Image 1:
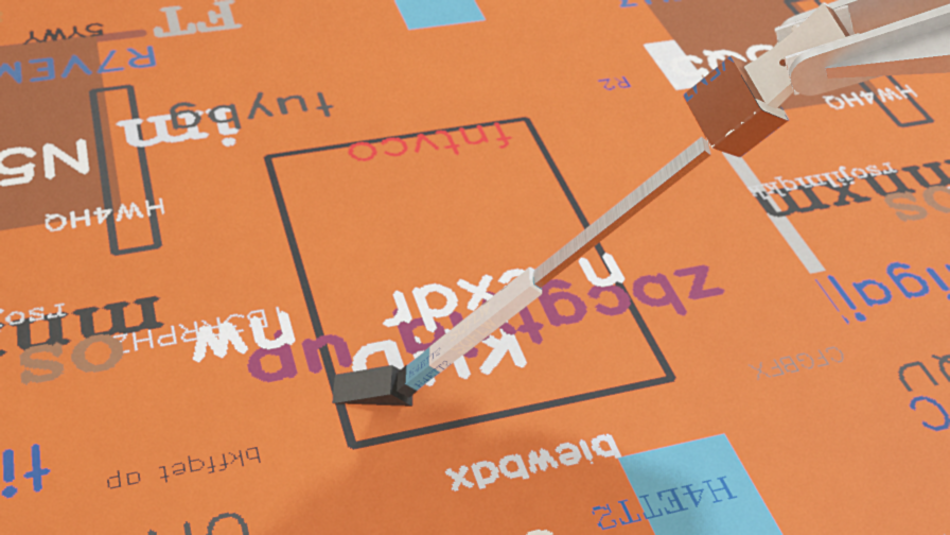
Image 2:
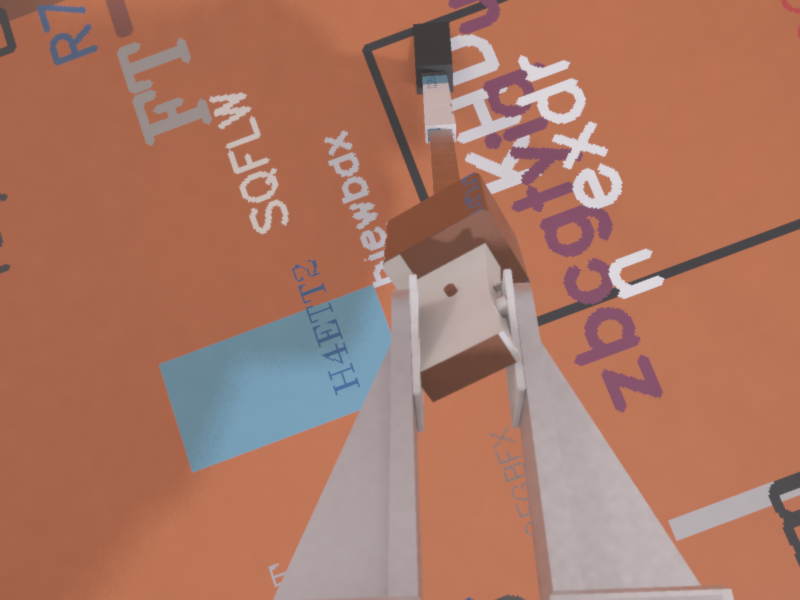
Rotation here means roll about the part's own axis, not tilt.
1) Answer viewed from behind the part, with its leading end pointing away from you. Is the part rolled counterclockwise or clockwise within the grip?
counterclockwise

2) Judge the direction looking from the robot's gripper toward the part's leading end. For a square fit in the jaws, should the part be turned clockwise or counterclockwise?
clockwise
